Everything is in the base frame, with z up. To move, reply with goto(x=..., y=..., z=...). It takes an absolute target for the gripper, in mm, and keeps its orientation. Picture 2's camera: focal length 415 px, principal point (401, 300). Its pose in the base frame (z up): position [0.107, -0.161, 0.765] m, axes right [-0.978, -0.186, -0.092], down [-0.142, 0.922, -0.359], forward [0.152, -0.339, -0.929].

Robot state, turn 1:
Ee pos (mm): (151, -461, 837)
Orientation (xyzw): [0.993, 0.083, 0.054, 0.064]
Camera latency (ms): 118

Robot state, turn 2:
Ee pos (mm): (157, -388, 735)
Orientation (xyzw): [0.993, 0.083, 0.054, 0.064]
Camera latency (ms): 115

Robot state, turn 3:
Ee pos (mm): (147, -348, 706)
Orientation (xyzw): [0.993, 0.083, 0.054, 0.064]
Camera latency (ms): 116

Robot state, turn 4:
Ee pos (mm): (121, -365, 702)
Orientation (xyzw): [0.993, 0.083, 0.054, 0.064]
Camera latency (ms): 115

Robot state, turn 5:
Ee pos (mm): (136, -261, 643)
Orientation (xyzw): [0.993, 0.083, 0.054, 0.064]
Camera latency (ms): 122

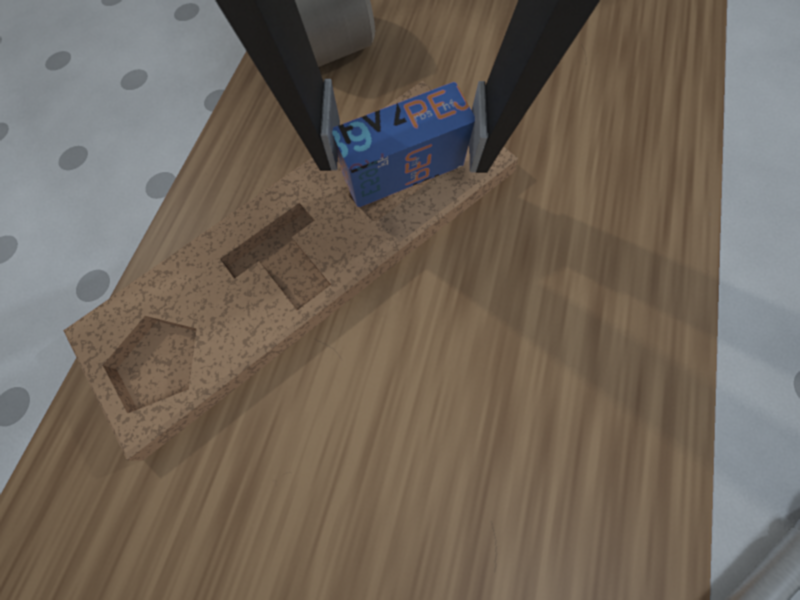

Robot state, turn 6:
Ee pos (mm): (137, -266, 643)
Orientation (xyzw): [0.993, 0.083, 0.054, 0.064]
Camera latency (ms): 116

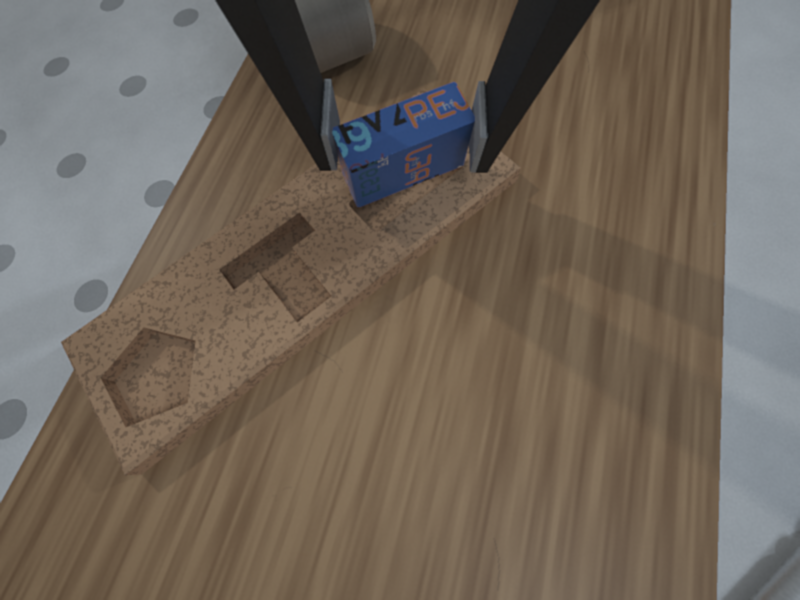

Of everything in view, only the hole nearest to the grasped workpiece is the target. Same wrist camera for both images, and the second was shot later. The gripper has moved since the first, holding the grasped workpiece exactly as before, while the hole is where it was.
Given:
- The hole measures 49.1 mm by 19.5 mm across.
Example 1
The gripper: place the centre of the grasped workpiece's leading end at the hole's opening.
goto(x=136, y=-265, z=634)

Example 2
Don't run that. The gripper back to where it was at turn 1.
goto(x=151, y=-461, z=837)
